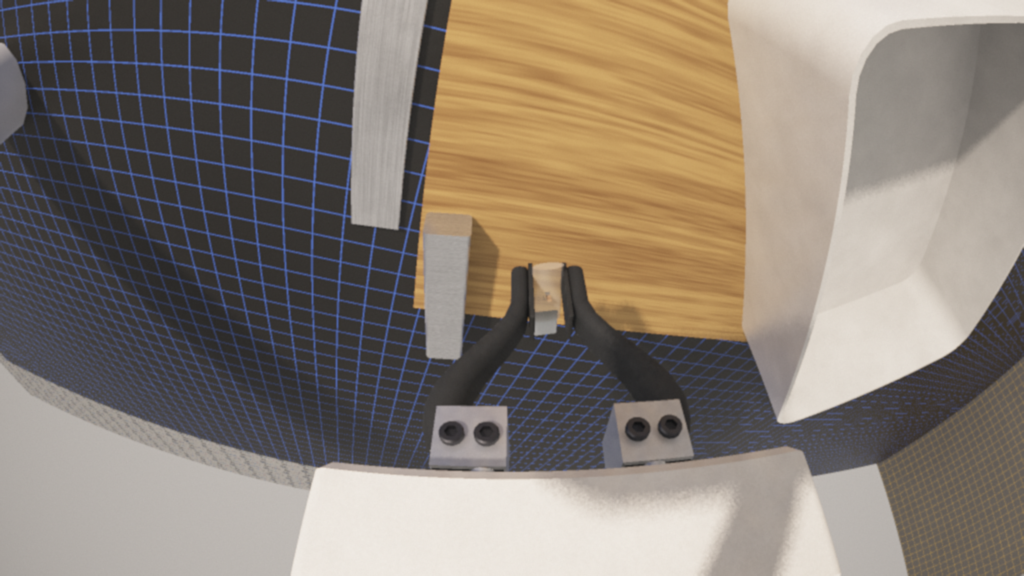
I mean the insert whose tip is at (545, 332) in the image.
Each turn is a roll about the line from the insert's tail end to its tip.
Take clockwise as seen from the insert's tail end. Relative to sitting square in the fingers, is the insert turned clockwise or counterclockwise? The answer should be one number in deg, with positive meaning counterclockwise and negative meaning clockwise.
8

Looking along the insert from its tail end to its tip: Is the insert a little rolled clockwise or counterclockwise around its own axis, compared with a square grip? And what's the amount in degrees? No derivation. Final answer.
8° counterclockwise

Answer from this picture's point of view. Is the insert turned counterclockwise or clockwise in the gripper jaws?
Counterclockwise

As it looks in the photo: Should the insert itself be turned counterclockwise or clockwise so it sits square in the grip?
Clockwise
